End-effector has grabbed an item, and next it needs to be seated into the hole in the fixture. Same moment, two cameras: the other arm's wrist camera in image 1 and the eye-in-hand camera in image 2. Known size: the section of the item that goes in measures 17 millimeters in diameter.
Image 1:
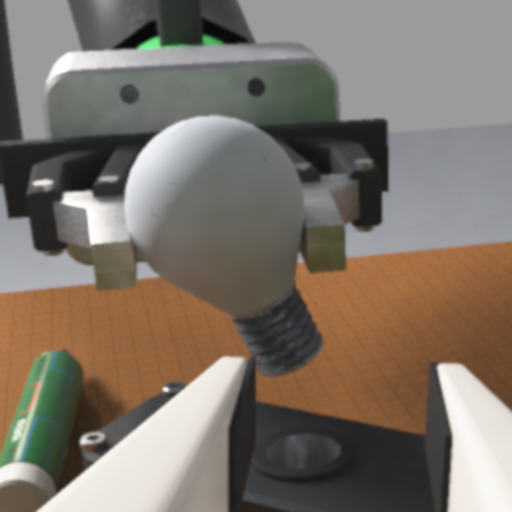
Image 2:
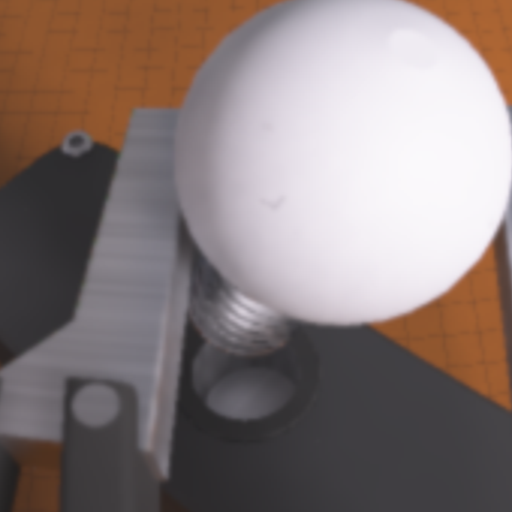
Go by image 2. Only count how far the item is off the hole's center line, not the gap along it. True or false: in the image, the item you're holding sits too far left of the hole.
False
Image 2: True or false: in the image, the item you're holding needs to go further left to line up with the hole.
True
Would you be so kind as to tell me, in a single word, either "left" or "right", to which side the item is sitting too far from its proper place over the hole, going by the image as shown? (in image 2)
right
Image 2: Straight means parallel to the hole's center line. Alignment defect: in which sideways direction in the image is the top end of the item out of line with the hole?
Right
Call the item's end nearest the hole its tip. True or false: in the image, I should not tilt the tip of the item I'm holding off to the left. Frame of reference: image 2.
True
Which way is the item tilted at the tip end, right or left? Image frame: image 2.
Left
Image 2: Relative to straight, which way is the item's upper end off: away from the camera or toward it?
Its upper end is off toward the camera.
